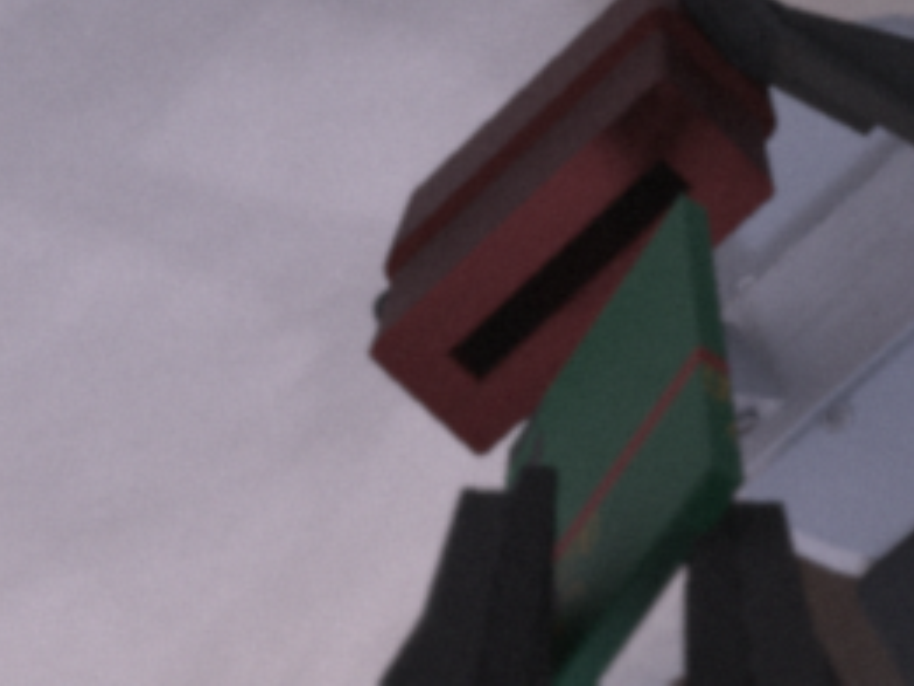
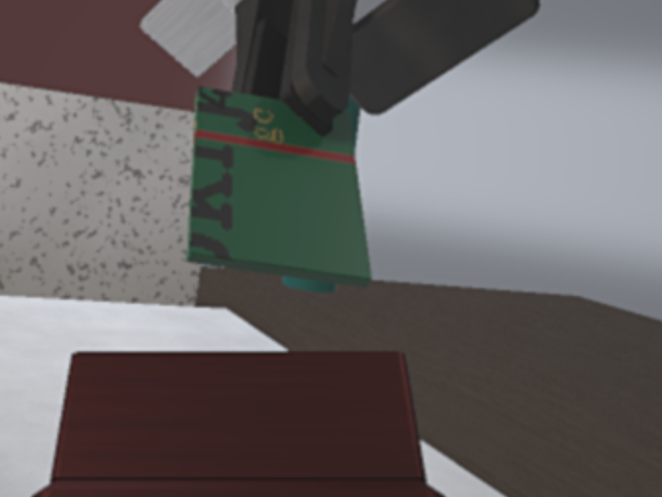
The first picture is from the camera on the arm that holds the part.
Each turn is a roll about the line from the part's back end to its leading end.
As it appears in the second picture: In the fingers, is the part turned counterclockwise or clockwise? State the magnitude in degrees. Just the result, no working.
counterclockwise, 30.6 degrees

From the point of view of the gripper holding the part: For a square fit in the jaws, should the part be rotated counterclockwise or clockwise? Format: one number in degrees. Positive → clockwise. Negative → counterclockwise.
-30.6
